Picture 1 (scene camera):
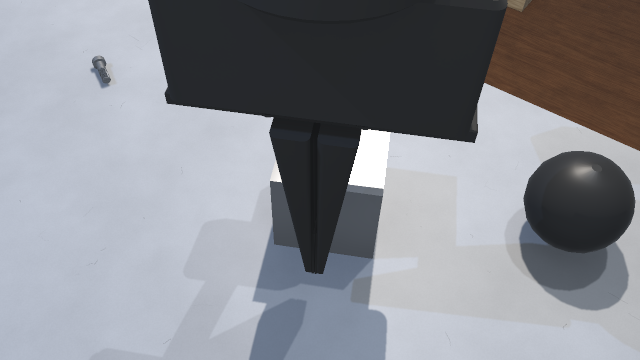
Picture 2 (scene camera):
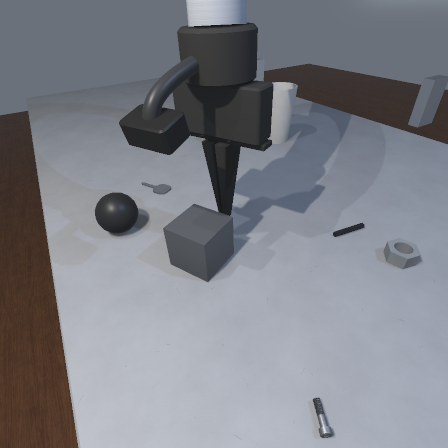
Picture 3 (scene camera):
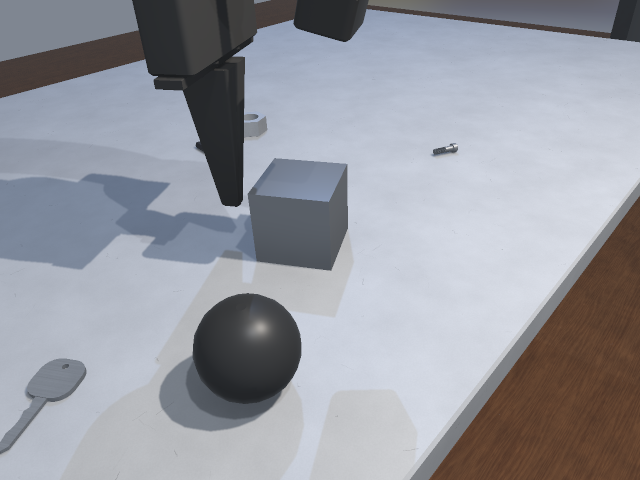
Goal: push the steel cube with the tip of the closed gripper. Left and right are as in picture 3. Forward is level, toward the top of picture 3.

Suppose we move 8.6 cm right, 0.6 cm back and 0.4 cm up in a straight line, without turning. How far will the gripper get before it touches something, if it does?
About 1.8 cm
